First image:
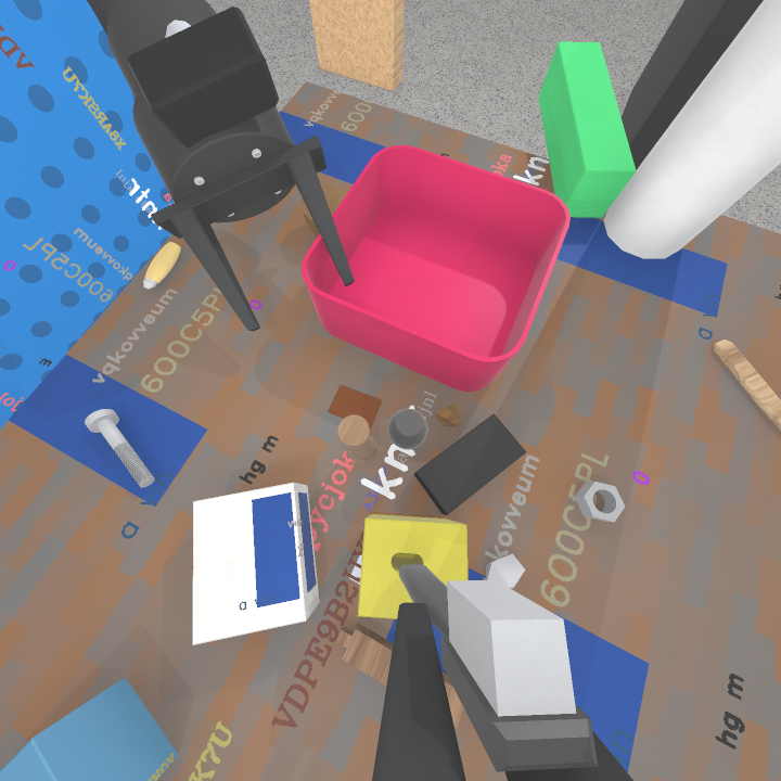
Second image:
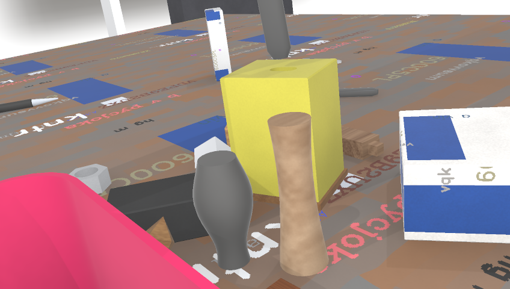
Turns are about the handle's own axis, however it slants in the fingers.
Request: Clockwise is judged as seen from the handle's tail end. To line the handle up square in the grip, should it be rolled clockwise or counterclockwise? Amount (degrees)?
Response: 0°

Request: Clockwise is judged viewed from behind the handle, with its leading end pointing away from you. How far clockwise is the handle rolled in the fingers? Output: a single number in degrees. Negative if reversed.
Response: 0
